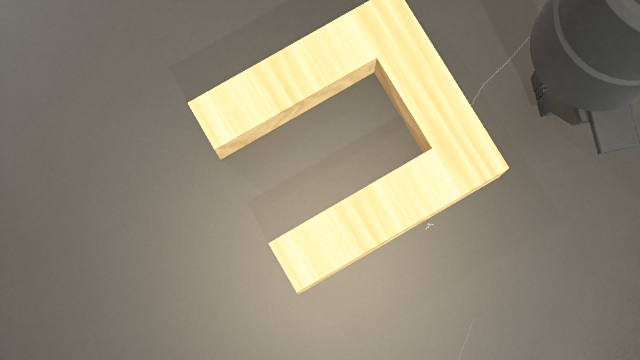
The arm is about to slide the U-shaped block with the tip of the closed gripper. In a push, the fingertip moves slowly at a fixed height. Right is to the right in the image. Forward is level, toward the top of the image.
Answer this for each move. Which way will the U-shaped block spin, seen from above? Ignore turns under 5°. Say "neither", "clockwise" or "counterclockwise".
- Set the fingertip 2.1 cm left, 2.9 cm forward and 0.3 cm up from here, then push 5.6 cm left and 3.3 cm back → neither
